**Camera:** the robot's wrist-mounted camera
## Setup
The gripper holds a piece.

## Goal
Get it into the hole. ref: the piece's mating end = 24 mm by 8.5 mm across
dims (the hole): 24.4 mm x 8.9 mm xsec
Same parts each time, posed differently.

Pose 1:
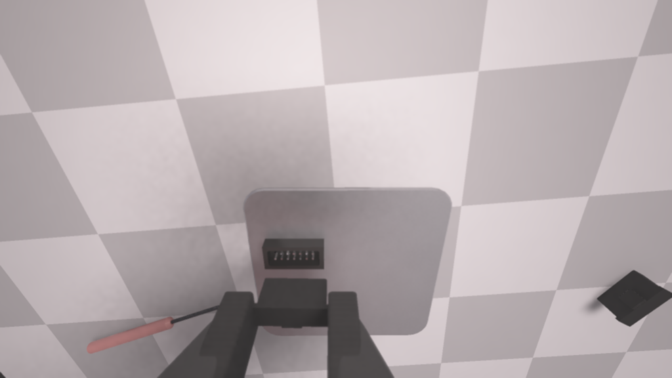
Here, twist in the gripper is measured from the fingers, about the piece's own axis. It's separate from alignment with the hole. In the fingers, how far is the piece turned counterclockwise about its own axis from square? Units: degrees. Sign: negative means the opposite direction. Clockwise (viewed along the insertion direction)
0
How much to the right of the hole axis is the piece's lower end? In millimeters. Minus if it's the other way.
3.1
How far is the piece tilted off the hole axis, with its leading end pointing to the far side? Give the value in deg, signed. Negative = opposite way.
0
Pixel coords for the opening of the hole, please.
[293, 258]
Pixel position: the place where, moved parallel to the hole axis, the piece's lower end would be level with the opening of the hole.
[301, 249]

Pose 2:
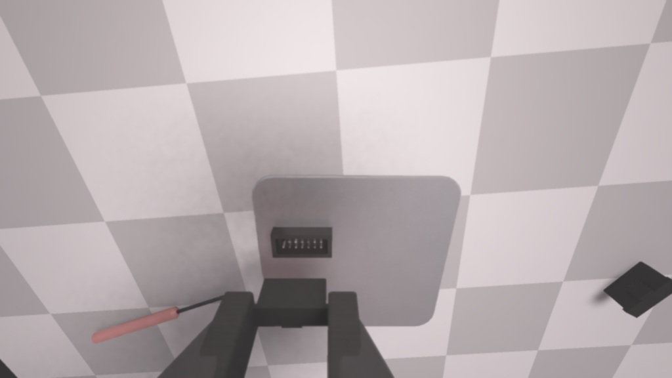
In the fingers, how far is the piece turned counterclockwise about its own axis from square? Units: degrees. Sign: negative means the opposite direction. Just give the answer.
0
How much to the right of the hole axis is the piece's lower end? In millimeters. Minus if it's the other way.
0.0
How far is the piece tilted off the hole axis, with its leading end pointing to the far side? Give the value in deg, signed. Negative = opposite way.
0
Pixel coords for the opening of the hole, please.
[301, 246]
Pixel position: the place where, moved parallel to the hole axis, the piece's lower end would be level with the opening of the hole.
[301, 246]

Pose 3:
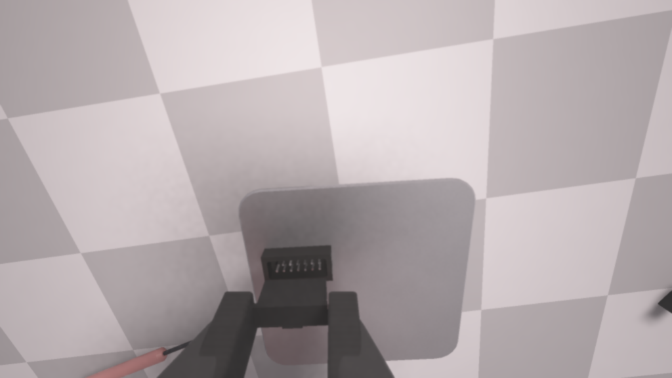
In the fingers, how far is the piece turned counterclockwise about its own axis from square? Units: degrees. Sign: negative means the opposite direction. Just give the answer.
3
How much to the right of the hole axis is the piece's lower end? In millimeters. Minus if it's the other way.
0.9
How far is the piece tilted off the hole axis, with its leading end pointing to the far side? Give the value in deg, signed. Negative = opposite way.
0
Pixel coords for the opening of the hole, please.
[297, 269]
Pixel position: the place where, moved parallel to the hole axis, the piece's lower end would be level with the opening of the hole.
[298, 276]
